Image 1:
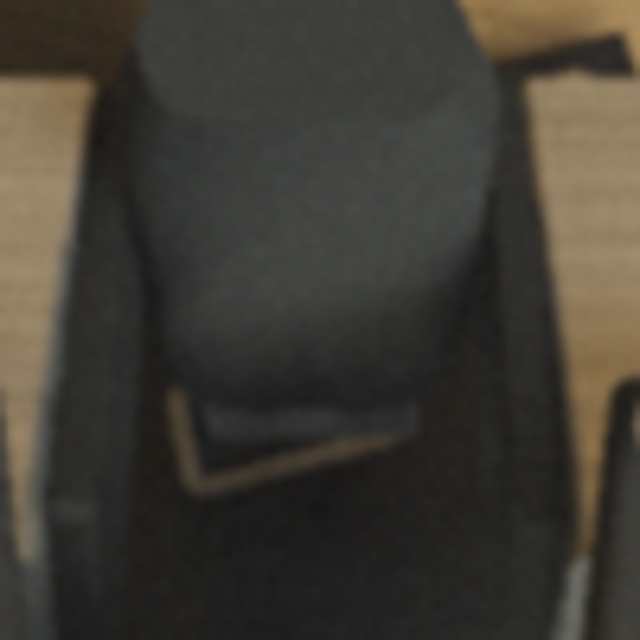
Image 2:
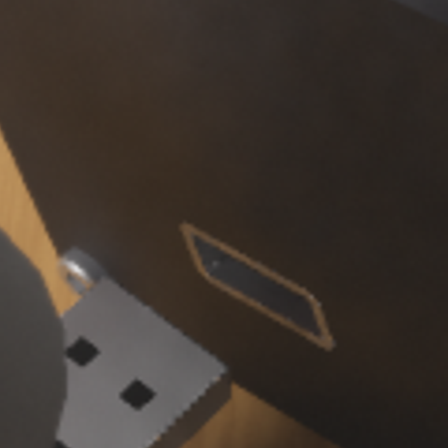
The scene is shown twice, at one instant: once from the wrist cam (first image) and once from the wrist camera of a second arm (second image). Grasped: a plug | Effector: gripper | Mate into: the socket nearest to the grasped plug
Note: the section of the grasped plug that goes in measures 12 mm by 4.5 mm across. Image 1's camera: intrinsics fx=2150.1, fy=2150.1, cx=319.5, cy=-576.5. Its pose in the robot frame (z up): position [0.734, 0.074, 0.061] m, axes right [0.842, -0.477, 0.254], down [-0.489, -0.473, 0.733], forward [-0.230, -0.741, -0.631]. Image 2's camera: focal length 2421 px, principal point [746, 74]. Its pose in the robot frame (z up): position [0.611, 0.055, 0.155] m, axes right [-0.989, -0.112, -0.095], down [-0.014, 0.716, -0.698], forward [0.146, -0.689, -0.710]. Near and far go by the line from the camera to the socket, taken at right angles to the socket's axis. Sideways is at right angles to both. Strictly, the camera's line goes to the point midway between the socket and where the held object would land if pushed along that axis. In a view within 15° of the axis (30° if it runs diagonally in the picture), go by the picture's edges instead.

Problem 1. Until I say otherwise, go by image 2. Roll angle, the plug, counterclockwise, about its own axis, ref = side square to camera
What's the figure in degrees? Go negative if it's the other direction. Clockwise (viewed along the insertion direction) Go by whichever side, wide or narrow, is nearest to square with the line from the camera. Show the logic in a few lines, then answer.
Across its tip, its midline runs from [108, 288] to [232, 381]
Square to the camera, that would run from [111, 274] to [229, 394]
So it's rolled about 24° counterclockwise
Final answer: 24

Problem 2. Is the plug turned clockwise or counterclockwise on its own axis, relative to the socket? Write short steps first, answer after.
Across its tip, its midline runs from [108, 288] to [232, 381]
Matched to the socket, that would run from [113, 300] to [229, 369]
So it's rolled about 15° clockwise
Final answer: clockwise
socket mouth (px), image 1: [289, 411]
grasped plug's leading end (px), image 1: [309, 397]
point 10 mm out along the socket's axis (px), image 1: [287, 359]
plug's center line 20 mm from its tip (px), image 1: [308, 278]
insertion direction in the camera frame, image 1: [0.00, 0.65, 0.76]
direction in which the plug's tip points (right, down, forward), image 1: [0.00, 0.65, 0.76]
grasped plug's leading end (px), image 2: [170, 334]
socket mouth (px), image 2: [256, 285]
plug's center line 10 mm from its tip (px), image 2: [67, 431]
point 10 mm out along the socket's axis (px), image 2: [159, 378]
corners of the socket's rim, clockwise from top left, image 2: [189, 230], [310, 298], [324, 340], [206, 272]
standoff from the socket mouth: 7.5 mm
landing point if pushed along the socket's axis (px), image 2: [242, 265]
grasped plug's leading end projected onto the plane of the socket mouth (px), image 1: [309, 435]
